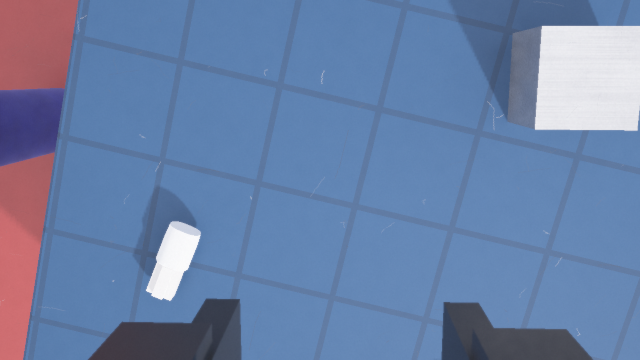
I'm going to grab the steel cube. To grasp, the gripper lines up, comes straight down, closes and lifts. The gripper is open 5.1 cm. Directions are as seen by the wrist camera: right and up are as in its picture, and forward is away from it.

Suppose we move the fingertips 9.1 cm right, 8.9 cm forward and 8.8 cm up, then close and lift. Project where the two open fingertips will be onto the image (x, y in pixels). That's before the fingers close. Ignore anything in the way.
(494, 63) and (621, 63)

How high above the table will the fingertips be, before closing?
0.8 cm

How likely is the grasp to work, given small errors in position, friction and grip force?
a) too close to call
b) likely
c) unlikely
b
